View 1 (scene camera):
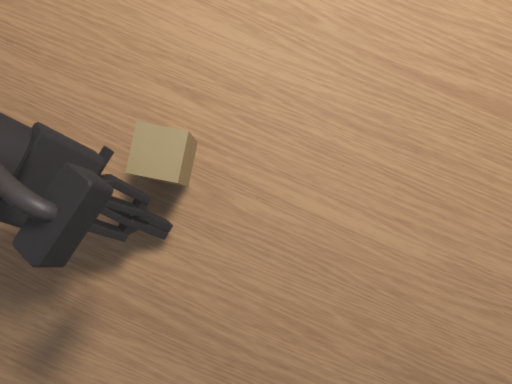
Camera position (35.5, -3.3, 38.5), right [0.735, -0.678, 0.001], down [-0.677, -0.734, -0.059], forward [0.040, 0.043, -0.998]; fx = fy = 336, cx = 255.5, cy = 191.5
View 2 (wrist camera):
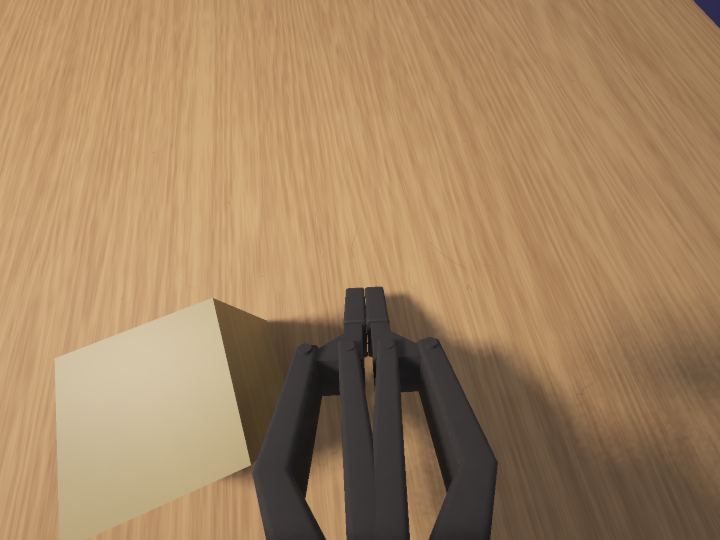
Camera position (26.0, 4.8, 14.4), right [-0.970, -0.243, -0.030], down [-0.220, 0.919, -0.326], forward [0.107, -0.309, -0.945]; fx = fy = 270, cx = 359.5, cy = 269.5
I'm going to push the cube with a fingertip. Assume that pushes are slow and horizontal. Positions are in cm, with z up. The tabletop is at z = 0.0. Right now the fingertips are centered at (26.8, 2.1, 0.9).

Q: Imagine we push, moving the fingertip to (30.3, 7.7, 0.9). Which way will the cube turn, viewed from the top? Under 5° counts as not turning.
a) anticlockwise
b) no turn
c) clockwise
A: c

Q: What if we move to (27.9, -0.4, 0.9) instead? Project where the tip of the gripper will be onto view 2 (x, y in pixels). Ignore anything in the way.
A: (358, 254)

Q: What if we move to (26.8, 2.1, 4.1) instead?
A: (364, 287)
